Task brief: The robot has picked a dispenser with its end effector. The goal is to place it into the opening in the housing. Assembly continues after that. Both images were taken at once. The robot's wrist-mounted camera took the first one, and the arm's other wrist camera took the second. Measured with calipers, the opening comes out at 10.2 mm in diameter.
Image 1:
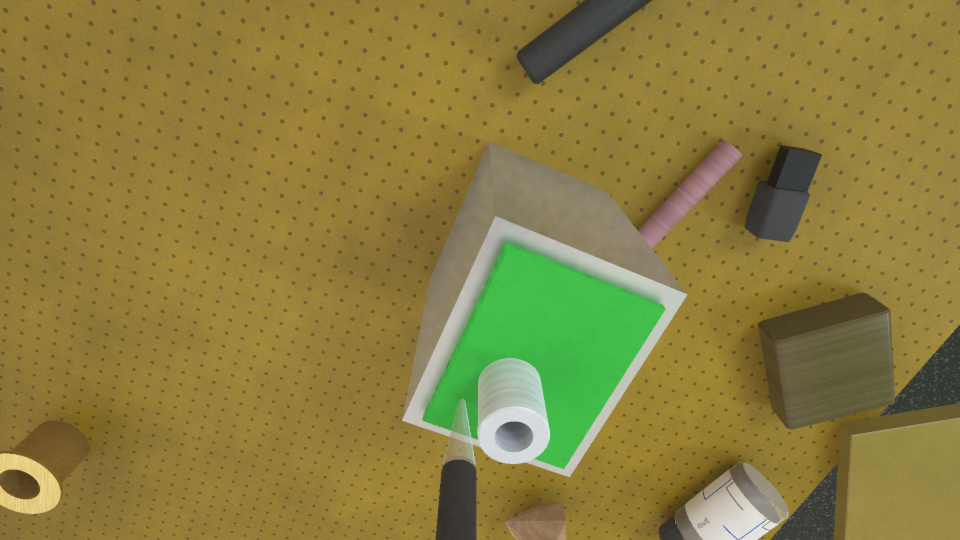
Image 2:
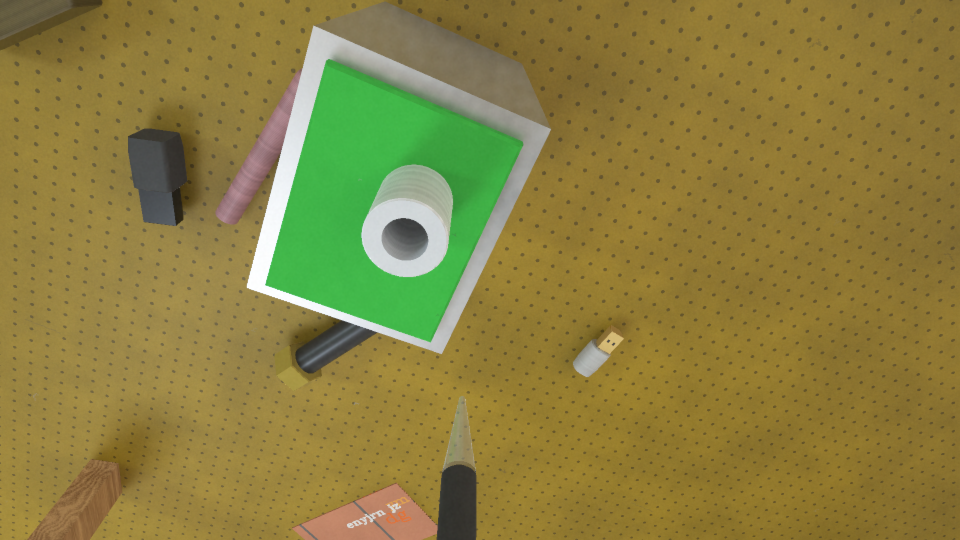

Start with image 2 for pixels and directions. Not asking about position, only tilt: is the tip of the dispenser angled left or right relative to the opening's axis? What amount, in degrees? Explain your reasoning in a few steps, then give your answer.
Tip at (462, 398)
30 mm back along its center line: (457, 524)
If it were straight, that would be at (457, 524)
The difference has a component of 0.0 px left
At about 6.21 px/mm, that's 0.0 / 6.21 = 0.0 mm
Its rear end leans asin(0.0 / 30) = 0° that way
Answer: 0 deg
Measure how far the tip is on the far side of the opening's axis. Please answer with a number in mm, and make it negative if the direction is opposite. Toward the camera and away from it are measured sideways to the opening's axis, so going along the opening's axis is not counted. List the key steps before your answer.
Image 2: tip at (462, 398), opening at (404, 239)
Image 1: tip at (462, 400), opening at (513, 437)
Let g be the gap along the axis, d the offset away from image 2's camera, and s the offset to the right in image 2
s ≈ 16.5 mm
In image 2 it looks 28.4 mm out along the axis: 0.44 g + 0.89 d - 0.14 s = 28.4
In image 1 it looks -7.9 mm out along the axis: 0.65 g - 0.74 d - 0.19 s = -7.9
Solving: g = 20.4 mm, d = 24.4 mm
Answer: 24.4
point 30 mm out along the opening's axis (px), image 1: (521, 531)
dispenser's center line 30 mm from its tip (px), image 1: (457, 516)
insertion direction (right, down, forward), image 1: [0.01, -0.41, 0.91]
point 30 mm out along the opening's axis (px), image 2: (384, 315)
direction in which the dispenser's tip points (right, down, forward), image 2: [0.01, -0.49, 0.87]
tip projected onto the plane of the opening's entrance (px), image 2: (464, 340)
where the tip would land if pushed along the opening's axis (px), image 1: (464, 349)
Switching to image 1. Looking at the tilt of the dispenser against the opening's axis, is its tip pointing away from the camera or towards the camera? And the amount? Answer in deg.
0 deg
